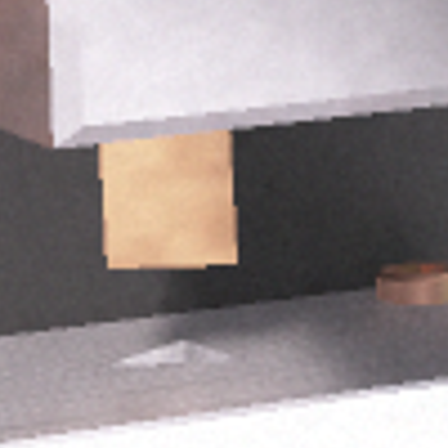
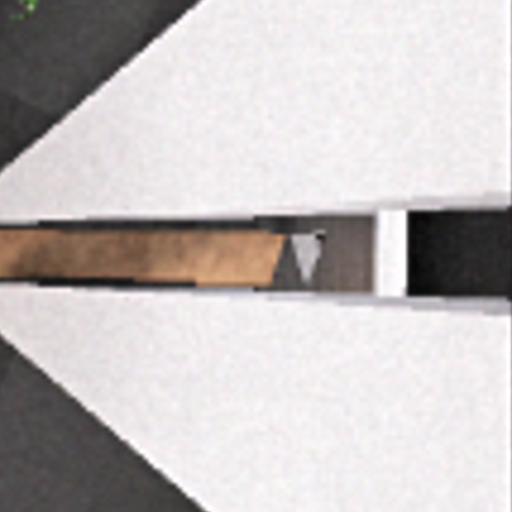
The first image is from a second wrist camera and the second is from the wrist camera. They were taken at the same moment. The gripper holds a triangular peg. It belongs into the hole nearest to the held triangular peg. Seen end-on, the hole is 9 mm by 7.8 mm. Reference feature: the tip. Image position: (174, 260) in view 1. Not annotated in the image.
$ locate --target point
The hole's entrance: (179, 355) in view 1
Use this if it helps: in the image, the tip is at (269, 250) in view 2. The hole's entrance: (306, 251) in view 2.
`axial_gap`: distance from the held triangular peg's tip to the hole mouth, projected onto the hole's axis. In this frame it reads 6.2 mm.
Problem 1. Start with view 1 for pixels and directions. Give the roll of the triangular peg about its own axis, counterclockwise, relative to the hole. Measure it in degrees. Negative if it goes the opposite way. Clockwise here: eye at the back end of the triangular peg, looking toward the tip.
0
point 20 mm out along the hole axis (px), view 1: (163, 47)
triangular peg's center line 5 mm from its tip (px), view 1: (170, 183)
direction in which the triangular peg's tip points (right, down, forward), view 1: [0.06, 1.00, -0.05]
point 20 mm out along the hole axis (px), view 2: (182, 249)
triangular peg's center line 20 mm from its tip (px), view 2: (142, 250)
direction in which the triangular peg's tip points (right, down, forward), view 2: [0.95, 0.00, 0.32]
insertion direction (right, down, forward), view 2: [0.95, 0.01, 0.32]
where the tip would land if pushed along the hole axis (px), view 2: (307, 251)
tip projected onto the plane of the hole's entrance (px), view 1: (179, 355)
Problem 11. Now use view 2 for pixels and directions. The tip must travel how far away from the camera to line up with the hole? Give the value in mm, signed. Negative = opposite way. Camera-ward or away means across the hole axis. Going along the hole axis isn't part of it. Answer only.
0
